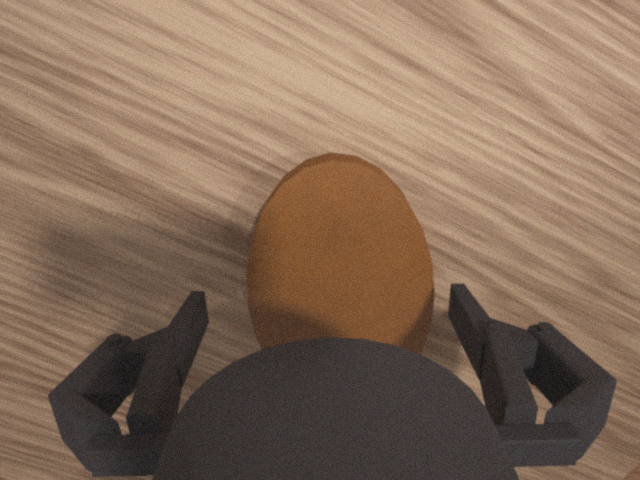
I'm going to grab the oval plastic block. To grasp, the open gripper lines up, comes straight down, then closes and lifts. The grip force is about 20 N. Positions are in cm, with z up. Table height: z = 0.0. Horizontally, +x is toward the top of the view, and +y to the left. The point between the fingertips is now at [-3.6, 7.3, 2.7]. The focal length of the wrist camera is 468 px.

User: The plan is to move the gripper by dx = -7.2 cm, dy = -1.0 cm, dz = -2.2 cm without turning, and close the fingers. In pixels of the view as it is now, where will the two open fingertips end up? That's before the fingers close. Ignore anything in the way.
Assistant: [250, 411] and [441, 406]

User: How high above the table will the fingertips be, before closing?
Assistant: 0.5 cm

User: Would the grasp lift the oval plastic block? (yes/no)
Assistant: no

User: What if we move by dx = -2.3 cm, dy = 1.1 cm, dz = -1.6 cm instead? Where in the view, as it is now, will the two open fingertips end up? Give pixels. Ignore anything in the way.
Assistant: [194, 333] and [408, 327]

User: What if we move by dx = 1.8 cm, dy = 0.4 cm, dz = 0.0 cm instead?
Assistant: [190, 265] and [442, 258]

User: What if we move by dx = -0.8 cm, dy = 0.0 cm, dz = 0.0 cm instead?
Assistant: [208, 325] and [446, 318]

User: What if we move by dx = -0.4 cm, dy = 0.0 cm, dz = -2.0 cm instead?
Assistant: [218, 290] and [436, 284]

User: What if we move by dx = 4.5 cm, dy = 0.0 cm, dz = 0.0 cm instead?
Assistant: [194, 196] and [463, 187]

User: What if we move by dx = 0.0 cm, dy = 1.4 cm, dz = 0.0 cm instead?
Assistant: [170, 307] and [412, 300]
